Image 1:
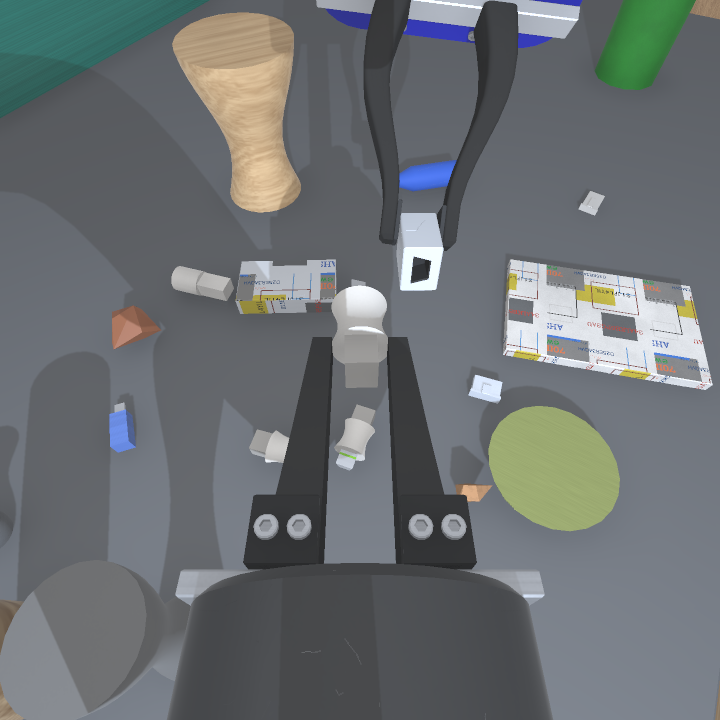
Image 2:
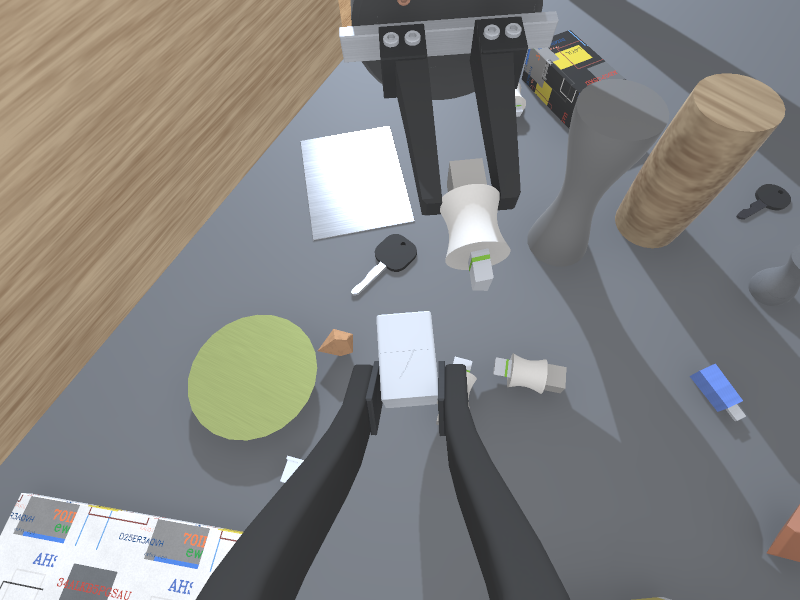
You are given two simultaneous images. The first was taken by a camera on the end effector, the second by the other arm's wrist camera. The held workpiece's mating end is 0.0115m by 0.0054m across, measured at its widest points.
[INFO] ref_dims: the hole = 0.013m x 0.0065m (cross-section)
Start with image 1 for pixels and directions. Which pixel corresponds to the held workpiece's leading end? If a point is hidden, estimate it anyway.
(358, 289)

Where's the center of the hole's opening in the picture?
(420, 270)

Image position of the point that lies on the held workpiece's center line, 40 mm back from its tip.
(361, 368)

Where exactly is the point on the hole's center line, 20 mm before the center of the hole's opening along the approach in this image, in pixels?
(426, 304)

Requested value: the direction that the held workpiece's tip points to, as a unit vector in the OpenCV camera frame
[-0.03, -0.77, 0.64]

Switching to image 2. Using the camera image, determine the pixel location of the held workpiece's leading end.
(482, 285)

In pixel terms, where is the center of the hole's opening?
(404, 323)

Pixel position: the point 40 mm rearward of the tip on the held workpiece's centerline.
(464, 179)

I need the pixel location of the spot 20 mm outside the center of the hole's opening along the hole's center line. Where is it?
(399, 264)

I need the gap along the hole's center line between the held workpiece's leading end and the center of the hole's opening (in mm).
10.7 mm

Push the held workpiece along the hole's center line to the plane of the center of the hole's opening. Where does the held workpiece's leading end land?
(487, 317)

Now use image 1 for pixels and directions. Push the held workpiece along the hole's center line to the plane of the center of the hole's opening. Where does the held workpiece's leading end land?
(358, 272)

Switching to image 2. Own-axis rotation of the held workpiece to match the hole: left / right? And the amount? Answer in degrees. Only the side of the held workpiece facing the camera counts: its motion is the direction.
0 degrees

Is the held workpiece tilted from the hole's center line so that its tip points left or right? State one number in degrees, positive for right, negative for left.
1

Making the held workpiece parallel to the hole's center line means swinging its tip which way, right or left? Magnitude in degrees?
Left, 1 degree

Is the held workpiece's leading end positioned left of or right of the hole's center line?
Right

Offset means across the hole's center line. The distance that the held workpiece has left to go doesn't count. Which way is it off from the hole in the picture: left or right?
Right
